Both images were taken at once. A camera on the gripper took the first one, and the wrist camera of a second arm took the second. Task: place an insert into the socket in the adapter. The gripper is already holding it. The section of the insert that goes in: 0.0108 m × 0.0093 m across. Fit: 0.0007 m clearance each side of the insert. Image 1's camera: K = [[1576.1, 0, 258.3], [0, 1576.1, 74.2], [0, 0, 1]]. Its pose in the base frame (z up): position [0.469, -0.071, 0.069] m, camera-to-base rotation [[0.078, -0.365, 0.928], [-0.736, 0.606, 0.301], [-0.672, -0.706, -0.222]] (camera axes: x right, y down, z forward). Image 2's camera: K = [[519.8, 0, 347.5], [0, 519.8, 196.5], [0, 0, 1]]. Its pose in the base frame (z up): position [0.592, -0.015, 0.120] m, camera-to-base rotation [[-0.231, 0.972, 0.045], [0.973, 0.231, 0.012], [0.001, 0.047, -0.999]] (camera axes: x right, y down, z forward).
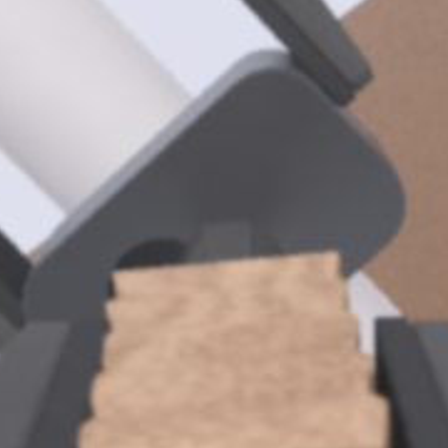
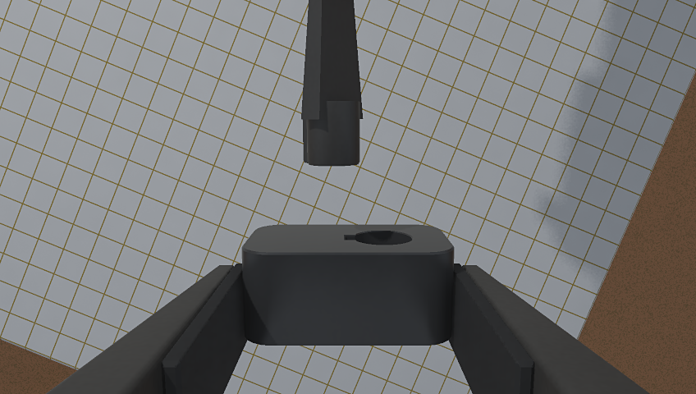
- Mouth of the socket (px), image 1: (163, 294)
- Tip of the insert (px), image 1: (232, 270)
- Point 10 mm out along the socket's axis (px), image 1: (158, 324)
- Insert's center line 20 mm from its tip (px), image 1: (235, 339)
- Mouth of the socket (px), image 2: (382, 237)
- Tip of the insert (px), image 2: (333, 164)
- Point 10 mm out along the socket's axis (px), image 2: (383, 182)
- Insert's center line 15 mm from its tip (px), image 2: (332, 77)
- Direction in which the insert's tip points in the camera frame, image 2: [0.01, 0.99, 0.15]
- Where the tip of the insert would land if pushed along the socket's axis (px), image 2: (334, 237)
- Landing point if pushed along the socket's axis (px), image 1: (232, 235)
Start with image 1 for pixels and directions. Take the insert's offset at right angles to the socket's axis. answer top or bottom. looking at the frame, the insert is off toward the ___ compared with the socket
top
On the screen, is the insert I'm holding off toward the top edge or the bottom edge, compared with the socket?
top
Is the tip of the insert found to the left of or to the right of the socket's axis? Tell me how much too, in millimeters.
6.7 mm right
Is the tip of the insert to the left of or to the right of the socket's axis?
Right
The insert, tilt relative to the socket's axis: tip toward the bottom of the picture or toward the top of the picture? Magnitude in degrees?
0 degrees
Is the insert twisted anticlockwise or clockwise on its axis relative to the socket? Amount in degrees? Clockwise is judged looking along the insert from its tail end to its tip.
38 degrees clockwise
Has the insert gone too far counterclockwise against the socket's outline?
No
